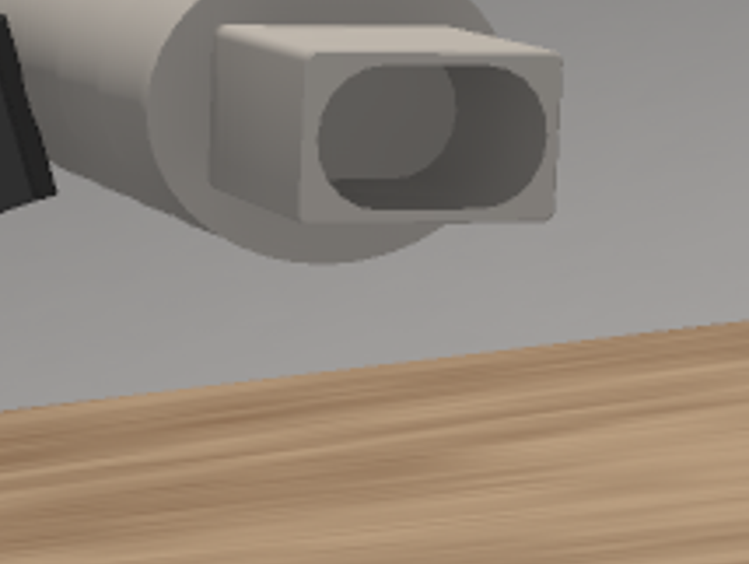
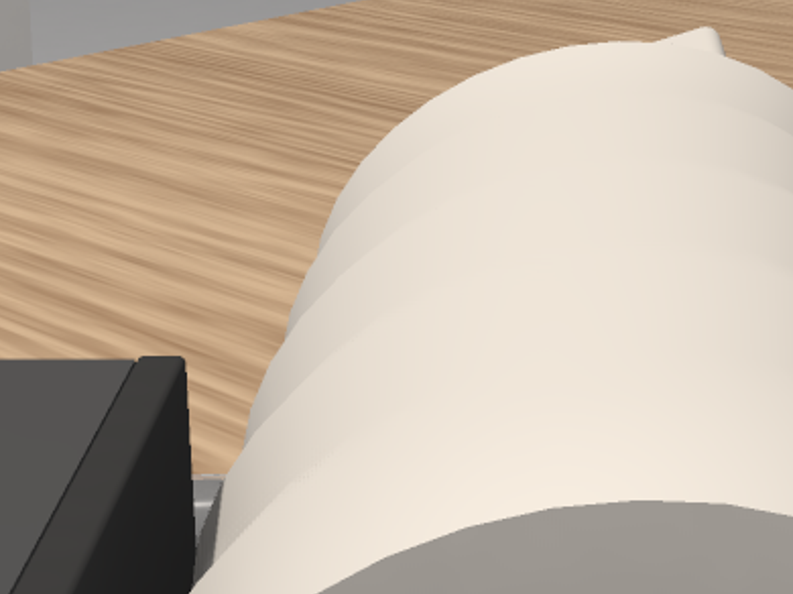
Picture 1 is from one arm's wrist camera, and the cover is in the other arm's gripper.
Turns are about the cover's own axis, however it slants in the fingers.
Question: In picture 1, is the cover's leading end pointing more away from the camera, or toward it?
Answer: toward

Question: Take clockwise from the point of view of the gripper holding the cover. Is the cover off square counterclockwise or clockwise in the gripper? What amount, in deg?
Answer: 18 degrees counterclockwise

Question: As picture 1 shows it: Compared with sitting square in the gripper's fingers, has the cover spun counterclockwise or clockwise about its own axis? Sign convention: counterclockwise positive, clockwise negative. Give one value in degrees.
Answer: -18

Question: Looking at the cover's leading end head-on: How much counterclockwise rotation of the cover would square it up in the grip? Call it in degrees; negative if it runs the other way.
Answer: 18

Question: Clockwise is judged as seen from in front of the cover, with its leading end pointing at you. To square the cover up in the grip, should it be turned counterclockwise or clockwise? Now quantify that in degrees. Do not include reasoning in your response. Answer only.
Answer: 18 degrees counterclockwise
